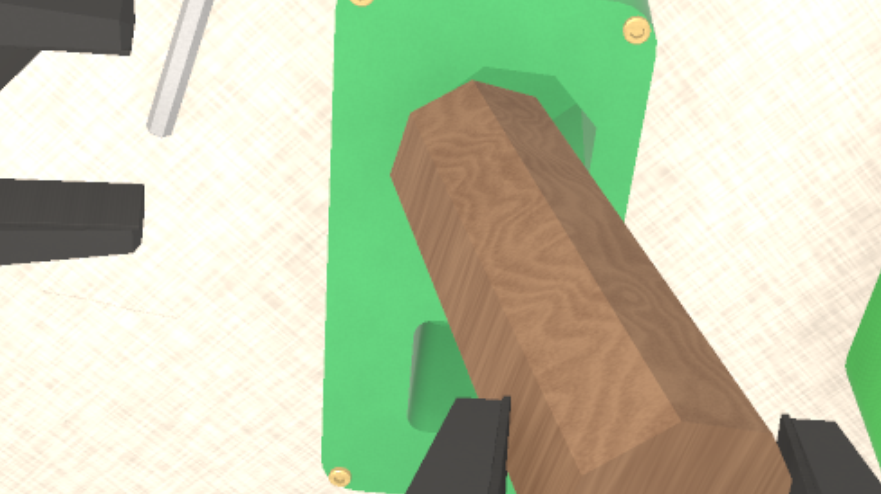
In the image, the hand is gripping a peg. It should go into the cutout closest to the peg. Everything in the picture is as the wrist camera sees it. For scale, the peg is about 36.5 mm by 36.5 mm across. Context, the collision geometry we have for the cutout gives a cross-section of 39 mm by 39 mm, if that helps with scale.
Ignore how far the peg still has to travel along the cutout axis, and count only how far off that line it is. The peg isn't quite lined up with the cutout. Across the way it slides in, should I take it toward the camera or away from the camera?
away
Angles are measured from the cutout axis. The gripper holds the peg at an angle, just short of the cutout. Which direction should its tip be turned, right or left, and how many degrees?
Right, 16 degrees
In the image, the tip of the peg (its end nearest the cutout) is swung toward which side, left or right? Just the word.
left
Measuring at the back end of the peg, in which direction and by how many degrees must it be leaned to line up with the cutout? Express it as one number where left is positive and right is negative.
+16°
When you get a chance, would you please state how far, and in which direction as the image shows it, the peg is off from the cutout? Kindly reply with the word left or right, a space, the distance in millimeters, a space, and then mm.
left 7.2 mm
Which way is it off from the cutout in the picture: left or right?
Left
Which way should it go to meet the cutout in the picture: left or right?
Right
